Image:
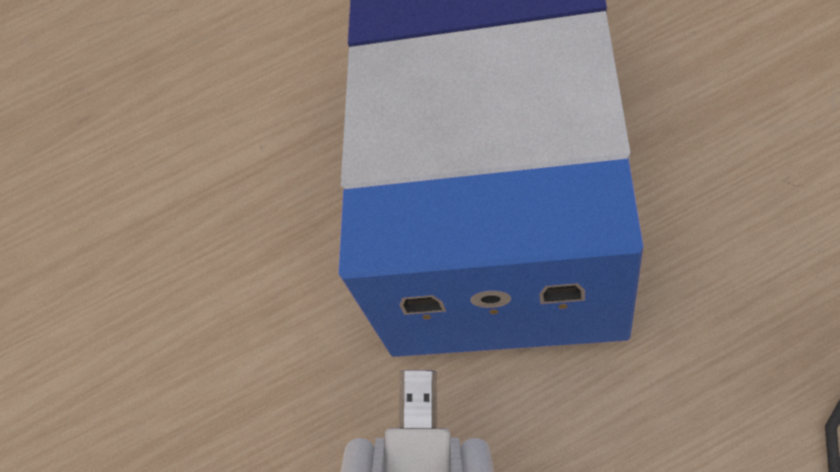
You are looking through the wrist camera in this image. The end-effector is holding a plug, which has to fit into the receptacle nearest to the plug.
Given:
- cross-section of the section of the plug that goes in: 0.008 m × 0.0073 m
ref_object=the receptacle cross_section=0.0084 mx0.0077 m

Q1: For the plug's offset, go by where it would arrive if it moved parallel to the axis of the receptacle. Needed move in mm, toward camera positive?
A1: -4.4 mm
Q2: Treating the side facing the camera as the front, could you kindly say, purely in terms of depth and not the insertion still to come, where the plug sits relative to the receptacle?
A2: In front of it
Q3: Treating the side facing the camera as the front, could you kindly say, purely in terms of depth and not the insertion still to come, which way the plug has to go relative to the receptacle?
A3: Toward the back
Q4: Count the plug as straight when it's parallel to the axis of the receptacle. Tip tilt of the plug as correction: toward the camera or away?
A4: As correction, the tip should be tilted 16° away from the camera.
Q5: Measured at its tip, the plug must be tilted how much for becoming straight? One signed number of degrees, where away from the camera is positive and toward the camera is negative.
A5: +16°
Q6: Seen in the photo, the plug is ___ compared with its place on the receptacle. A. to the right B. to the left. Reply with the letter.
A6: B
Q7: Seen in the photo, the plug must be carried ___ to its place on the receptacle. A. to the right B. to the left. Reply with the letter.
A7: A
